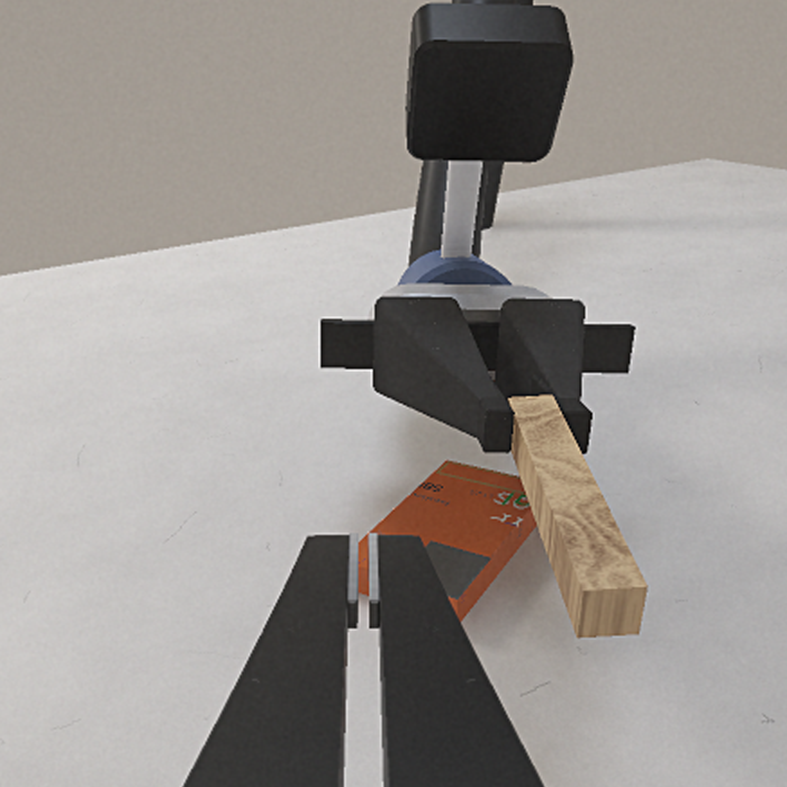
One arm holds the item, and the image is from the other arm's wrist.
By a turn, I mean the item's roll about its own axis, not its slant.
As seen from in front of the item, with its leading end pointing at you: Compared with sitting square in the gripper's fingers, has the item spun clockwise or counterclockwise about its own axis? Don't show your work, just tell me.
Counterclockwise
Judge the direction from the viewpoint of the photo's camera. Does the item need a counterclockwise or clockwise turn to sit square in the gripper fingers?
Clockwise
